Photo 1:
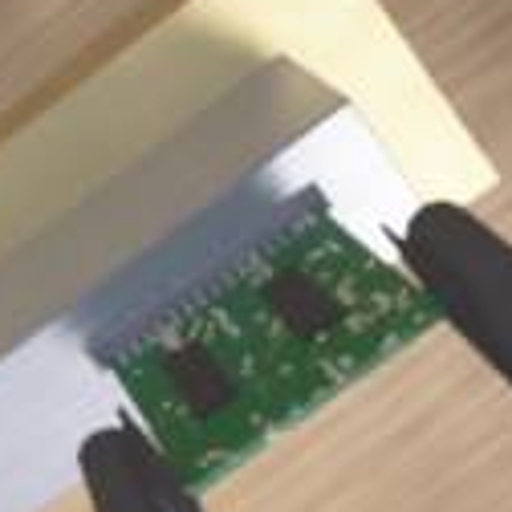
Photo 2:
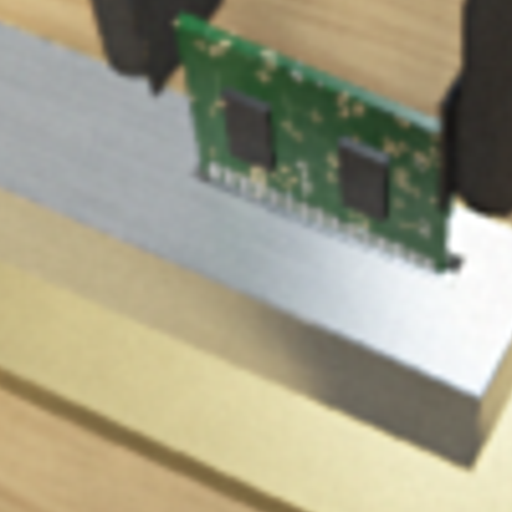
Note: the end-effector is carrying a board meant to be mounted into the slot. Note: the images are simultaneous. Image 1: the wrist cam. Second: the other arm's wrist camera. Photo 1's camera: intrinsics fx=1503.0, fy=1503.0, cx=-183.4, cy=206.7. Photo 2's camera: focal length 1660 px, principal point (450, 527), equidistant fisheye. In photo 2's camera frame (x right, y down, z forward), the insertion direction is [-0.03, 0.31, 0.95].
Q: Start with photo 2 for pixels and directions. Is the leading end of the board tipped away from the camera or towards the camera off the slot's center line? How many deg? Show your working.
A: If it were straight, the board would be seen about 29° from end-on
It's seen about 27° from end-on
Its back end leans 29 - 27 = 2° towards the camera, so its leading end points away from the camera
So: Away, 2°
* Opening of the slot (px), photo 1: (205, 278)
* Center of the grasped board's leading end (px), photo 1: (212, 287)
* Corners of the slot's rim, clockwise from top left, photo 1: (84, 348), (312, 183), (330, 206), (102, 370)
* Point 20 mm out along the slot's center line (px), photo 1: (255, 344)
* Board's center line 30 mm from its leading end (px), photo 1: (305, 392)
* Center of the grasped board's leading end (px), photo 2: (323, 220)
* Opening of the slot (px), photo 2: (327, 215)
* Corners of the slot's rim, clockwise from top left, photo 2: (209, 149), (465, 258), (450, 284), (193, 174)
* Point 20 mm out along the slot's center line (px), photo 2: (320, 127)
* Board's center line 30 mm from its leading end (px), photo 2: (317, 89)
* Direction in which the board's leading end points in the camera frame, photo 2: [-0.05, 0.27, 0.96]
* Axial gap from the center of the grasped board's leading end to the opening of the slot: 0.7 mm
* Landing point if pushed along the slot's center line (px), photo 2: (323, 222)
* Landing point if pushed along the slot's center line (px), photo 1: (211, 285)
